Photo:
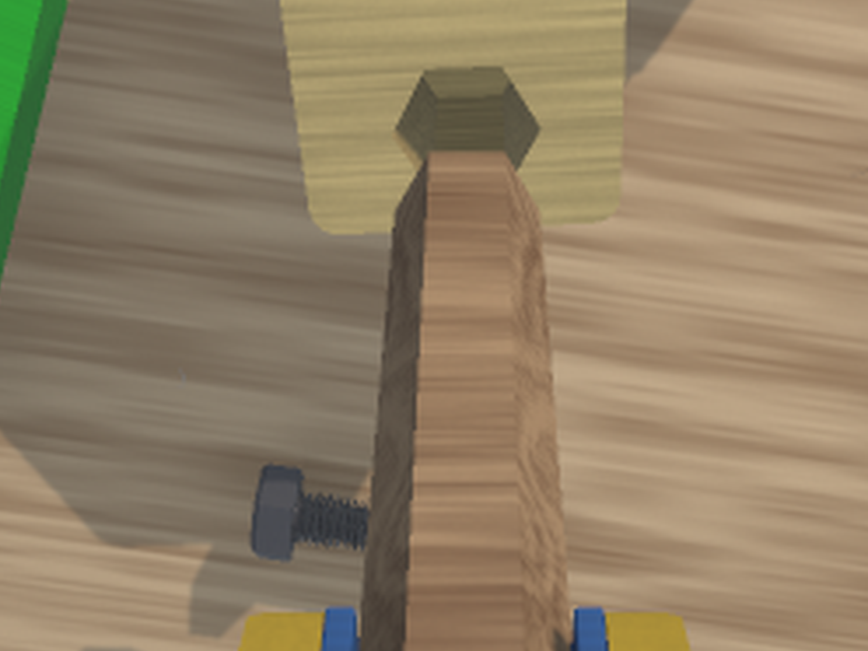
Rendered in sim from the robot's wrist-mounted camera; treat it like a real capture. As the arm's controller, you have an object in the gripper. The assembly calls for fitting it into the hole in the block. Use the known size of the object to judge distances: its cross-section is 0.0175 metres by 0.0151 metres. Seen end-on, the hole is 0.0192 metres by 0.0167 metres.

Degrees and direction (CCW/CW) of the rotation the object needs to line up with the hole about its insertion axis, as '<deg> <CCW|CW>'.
3 CCW

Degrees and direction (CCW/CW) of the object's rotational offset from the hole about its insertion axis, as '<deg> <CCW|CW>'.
3 CW

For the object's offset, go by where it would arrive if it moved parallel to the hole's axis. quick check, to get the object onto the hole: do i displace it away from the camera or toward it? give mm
toward the camera, 2 mm

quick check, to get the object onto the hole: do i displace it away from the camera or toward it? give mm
toward the camera, 2 mm
